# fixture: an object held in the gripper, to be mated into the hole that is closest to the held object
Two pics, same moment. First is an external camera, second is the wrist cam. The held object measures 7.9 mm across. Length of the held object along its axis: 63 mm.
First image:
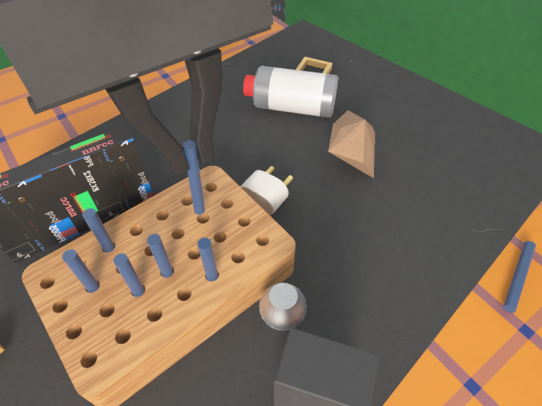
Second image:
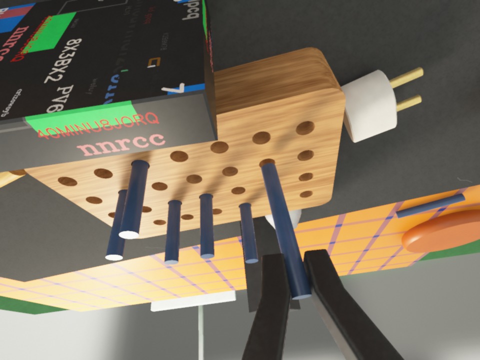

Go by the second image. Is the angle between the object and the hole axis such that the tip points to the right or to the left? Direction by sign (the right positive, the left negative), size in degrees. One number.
-3
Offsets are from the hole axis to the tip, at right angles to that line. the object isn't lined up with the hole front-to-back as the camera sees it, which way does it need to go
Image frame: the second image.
back, away from the camera
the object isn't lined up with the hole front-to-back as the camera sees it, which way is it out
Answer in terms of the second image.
forward, toward the camera
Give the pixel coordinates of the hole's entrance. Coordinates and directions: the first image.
[203, 218]
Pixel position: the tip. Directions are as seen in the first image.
[199, 210]
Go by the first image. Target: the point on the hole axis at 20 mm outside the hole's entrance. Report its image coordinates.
[199, 201]
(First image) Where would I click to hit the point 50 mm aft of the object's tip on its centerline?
[191, 160]
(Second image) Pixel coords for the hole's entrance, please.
[267, 163]
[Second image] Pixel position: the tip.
[268, 167]
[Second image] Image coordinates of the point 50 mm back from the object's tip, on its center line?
[293, 263]
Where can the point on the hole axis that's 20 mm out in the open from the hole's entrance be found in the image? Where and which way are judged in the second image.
[273, 194]
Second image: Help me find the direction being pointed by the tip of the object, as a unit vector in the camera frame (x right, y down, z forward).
[-0.14, -0.80, 0.58]
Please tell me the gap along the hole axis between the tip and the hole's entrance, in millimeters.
5.5 mm
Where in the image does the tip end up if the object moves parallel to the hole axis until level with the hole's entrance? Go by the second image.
[266, 159]
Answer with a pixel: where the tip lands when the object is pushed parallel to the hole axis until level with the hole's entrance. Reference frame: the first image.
[200, 215]
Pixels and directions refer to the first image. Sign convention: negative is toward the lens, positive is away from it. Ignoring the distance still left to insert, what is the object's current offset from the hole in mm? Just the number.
3.5
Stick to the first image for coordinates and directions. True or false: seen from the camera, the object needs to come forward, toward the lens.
True
